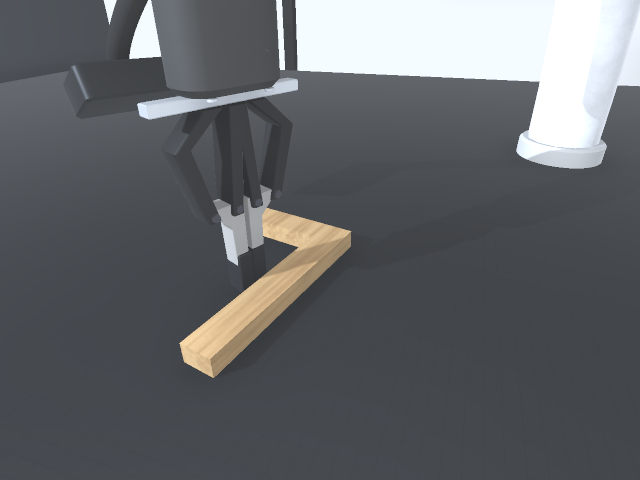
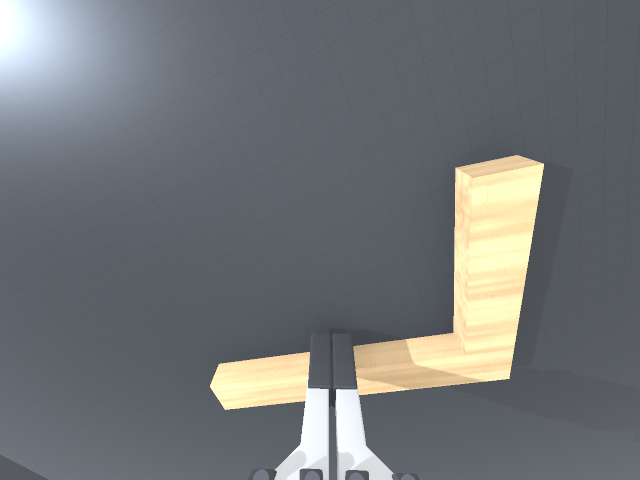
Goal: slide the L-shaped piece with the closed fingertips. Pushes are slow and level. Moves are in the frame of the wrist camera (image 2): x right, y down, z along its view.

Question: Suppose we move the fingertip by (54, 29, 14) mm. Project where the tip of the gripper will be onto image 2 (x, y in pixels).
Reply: (429, 386)

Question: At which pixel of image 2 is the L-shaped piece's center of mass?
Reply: (394, 339)

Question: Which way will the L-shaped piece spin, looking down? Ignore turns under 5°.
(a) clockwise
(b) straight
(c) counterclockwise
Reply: c

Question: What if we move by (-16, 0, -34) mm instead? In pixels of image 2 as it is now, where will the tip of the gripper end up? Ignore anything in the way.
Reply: (290, 378)
